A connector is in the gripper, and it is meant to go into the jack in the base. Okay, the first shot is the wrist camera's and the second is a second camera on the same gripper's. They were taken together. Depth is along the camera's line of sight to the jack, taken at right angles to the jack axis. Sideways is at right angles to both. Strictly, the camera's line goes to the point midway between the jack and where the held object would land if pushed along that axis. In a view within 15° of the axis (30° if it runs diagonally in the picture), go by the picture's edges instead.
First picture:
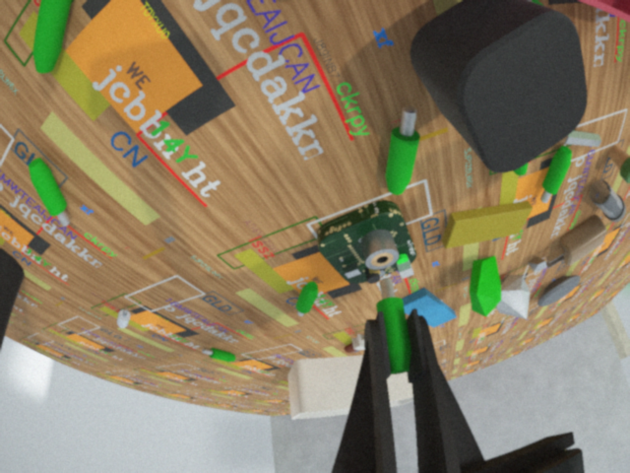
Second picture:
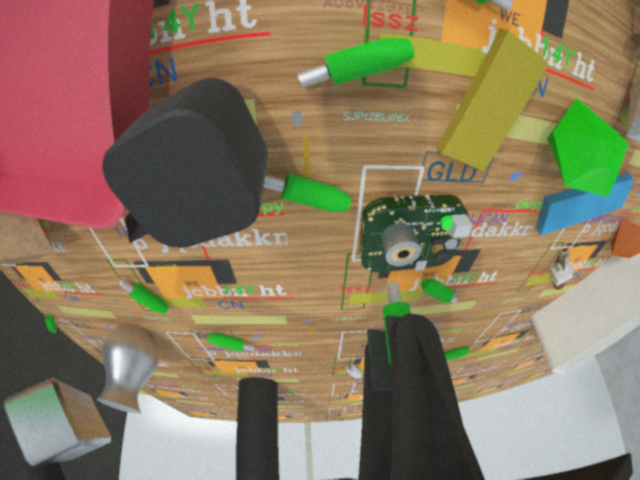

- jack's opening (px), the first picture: [382, 259]
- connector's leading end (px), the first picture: [385, 280]
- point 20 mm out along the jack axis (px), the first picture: [392, 296]
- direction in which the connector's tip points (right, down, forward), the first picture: [-0.02, -0.77, 0.64]
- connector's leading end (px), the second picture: [392, 284]
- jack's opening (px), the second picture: [403, 254]
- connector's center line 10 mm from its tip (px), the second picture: [395, 305]
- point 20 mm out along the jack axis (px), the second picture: [414, 290]
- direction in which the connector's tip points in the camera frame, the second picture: [-0.02, -0.77, 0.64]
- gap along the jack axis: 15.7 mm
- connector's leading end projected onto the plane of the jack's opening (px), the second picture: [384, 255]
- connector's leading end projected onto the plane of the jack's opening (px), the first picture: [377, 250]

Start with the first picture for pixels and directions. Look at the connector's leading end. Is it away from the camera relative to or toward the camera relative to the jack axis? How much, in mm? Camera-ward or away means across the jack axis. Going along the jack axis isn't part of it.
toward, 8.8 mm

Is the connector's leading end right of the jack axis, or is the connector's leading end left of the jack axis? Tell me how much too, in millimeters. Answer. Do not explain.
left, 1.1 mm
